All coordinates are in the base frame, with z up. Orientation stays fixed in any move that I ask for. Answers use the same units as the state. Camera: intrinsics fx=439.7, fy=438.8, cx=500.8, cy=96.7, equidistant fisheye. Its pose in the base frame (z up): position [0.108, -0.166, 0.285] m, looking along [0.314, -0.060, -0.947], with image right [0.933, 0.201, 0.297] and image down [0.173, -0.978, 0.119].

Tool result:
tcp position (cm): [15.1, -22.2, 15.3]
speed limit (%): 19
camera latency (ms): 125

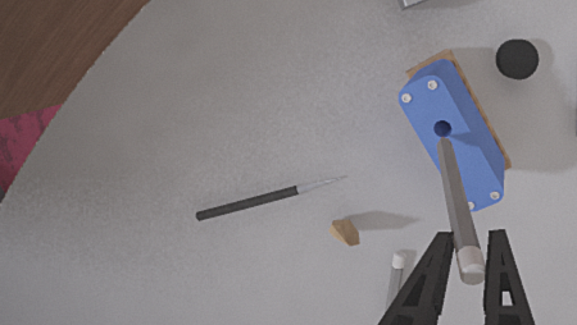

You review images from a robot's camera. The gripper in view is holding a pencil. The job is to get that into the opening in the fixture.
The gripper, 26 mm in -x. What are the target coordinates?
[12.5, -22.2, 15.3]
